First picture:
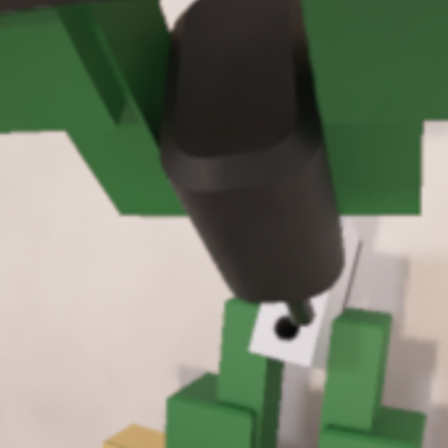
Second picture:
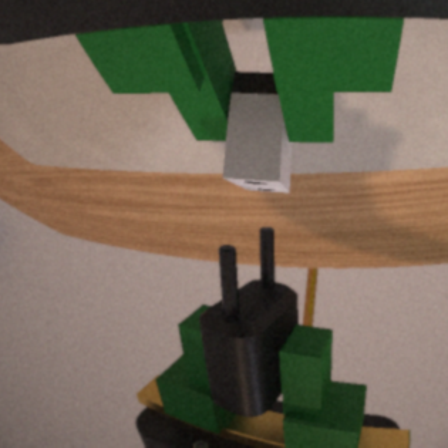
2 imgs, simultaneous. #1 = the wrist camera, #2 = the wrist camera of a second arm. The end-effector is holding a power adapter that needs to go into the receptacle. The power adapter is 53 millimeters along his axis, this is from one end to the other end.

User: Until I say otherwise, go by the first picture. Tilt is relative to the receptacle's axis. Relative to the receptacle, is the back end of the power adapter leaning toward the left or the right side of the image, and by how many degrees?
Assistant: Toward the right side, 3 degrees

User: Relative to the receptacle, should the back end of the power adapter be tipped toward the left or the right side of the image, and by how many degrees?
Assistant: Toward the left side, 3 degrees

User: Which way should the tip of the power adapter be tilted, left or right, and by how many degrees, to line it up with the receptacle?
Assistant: Right, 3 degrees

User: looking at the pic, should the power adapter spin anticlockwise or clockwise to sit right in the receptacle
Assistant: clockwise

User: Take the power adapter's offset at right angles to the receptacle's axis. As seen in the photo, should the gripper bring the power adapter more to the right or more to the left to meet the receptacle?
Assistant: It should bring it more to the left.

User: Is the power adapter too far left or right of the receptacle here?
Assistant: right

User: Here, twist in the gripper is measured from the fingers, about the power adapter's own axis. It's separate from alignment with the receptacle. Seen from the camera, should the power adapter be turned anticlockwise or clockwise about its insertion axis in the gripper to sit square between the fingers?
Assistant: Clockwise

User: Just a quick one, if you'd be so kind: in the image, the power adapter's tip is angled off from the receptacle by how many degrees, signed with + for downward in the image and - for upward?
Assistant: +15°

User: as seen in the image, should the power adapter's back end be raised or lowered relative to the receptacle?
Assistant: it should be lowered.

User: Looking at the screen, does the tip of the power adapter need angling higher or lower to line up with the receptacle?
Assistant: Higher
